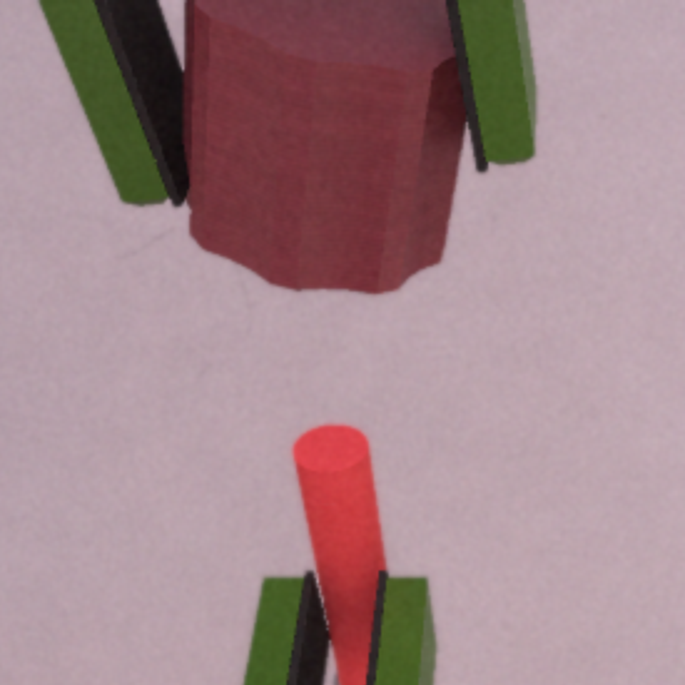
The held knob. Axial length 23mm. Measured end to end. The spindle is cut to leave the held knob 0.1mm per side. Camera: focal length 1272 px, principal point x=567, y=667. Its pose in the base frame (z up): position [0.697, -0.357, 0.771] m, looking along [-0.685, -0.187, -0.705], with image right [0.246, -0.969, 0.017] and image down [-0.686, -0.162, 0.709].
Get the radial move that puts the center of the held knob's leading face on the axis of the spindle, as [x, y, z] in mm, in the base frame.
[-0.6, -0.4, 12.6]
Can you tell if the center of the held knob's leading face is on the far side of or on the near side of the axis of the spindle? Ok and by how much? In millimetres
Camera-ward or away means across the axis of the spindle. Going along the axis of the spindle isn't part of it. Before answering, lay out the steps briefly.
Leading end at x=315, y=226, spindle at x=330, y=447
Gap along the axis ≈ 20.0 mm
Pushed straight on, it lands at x=339, y=381
Its miss has a component of 64.6 px to the far side
Scale that way ≈ 5.22 px/mm
Offset = 64.6 / 5.22 = 12.4 mm
So: far side, 12.4 mm
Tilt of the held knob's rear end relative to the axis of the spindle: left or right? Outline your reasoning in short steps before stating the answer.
Leading end at x=315, y=226
20 mm back along its center line: x=333, y=35
If it were straight, that would be at x=284, y=33
The difference has a component of 48.6 px right
At about 10.48 px/mm, that's 48.6 / 10.48 = 4.6 mm
Its rear end leans asin(4.6 / 20) = 13° that way, so its leading end points left
So: right
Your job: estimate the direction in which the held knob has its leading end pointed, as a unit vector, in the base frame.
[-1.00, -0.02, -0.01]
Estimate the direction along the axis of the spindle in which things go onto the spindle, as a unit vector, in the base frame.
[-0.97, -0.25, -0.05]
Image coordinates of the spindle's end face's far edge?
x=327, y=424
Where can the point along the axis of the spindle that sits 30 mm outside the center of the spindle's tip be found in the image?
x=287, y=197
